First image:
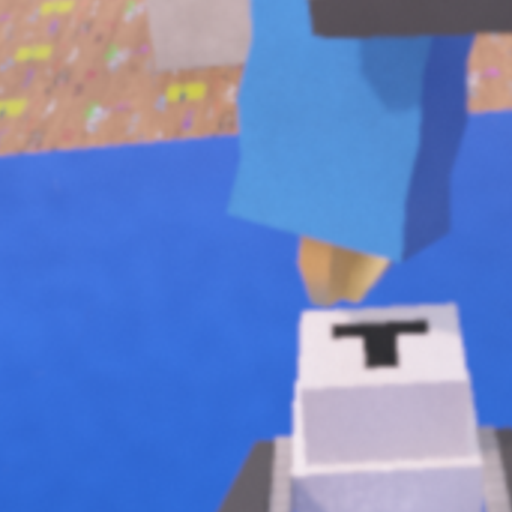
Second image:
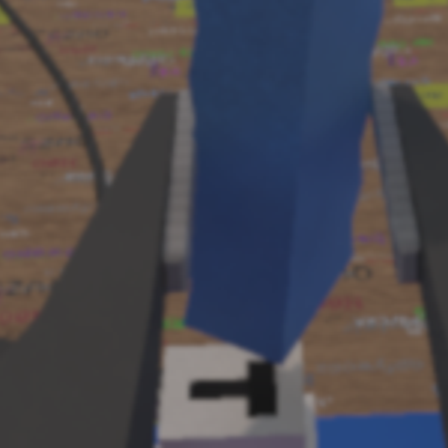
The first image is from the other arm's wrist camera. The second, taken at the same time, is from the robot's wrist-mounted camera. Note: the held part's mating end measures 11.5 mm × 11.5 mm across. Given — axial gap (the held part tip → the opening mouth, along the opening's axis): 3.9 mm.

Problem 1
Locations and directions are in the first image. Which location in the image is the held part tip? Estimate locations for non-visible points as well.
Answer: (330, 299)

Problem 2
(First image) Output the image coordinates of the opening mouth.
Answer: (380, 344)

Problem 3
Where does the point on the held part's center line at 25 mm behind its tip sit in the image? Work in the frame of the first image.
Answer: (356, 89)

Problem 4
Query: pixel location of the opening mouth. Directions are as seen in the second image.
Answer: (232, 388)

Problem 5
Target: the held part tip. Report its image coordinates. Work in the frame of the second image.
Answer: (266, 337)

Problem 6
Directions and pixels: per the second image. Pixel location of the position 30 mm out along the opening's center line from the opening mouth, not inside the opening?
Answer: (220, 198)

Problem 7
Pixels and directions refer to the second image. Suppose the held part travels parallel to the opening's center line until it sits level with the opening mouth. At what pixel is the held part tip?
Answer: (267, 360)

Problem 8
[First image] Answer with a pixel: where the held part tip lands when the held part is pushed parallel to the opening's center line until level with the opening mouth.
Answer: (332, 328)

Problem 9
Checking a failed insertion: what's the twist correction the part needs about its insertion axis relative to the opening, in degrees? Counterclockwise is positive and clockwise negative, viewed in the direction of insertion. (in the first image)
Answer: 27°

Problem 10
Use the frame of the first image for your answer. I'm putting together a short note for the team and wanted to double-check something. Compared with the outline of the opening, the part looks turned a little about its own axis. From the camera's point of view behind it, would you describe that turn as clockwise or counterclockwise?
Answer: Clockwise

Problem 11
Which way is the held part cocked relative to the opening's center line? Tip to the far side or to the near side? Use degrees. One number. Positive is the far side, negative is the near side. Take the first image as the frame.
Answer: -5

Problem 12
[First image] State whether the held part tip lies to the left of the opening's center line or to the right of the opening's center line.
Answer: left

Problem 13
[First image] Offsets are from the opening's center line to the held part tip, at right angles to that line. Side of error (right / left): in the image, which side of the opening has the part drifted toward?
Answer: Left

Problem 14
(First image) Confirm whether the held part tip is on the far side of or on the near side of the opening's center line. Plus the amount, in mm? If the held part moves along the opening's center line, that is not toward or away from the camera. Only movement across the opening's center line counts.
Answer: far side, 4.8 mm

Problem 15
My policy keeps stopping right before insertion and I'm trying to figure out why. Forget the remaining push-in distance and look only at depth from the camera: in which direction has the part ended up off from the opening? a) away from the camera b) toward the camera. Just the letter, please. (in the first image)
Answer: a

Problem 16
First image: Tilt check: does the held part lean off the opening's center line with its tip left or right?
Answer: left

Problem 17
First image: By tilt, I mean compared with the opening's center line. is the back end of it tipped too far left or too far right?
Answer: right

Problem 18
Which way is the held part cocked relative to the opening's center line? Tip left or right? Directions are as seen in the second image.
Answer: left

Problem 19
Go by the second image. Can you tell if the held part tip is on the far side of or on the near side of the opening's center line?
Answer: far side

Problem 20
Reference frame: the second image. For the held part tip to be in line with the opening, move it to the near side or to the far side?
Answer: near side
